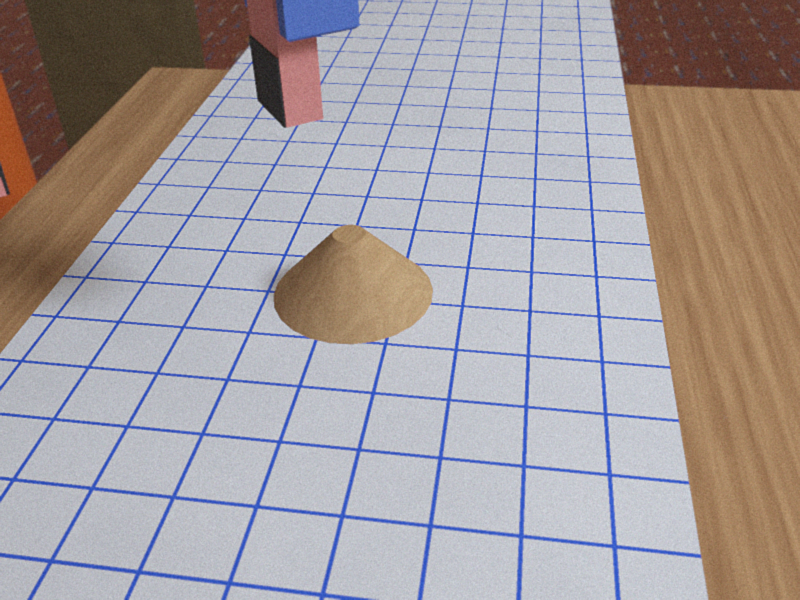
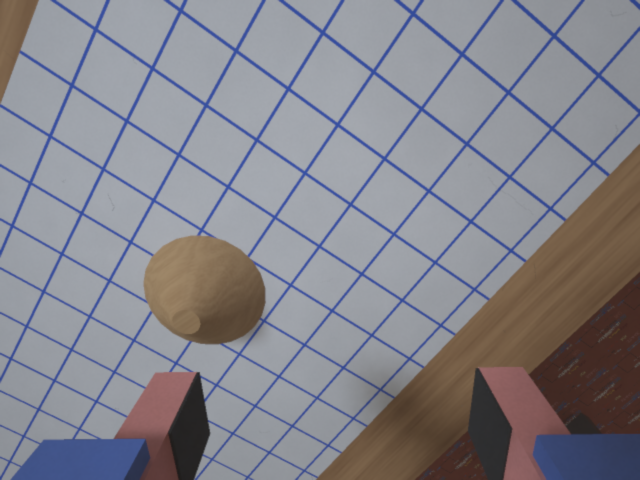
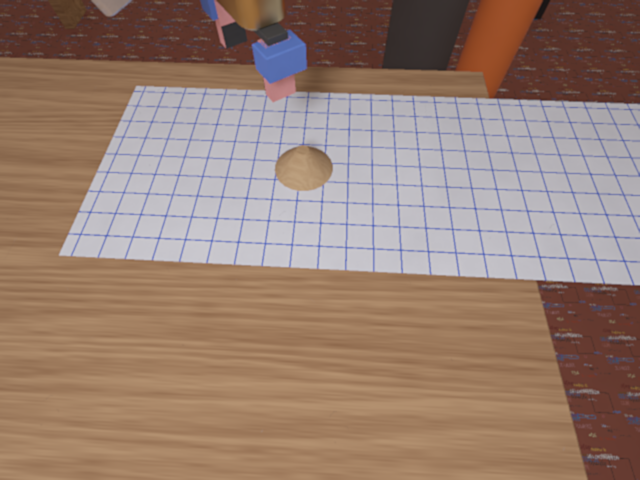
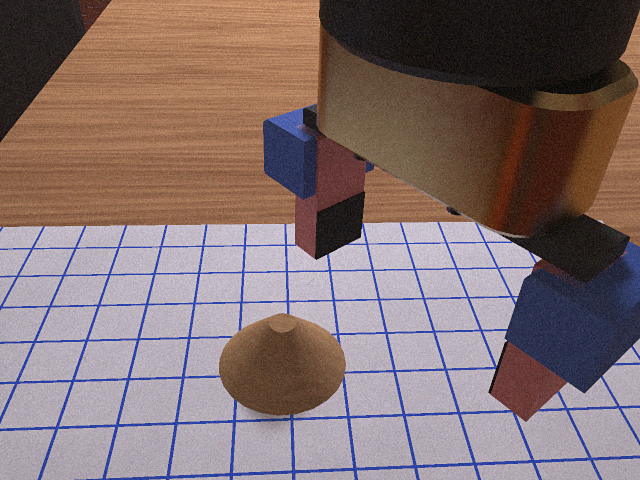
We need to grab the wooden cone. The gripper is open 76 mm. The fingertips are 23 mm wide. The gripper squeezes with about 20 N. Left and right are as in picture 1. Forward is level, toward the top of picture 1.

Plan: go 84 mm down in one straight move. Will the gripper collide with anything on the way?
Yes.
